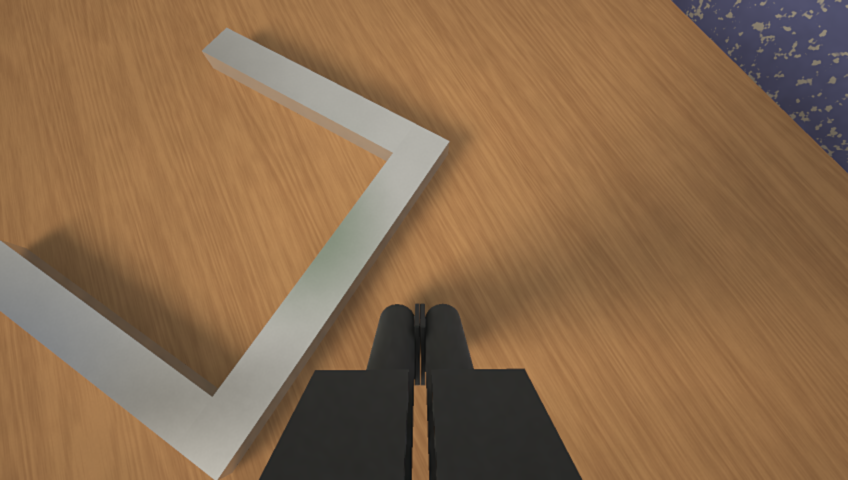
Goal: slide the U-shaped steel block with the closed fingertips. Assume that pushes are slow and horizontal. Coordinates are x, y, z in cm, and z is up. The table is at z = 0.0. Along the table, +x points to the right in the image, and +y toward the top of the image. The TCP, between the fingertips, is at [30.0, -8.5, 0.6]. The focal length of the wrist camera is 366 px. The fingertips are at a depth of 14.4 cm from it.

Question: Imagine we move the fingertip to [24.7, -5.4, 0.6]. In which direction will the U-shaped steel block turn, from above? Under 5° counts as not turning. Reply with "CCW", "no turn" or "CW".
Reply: no turn
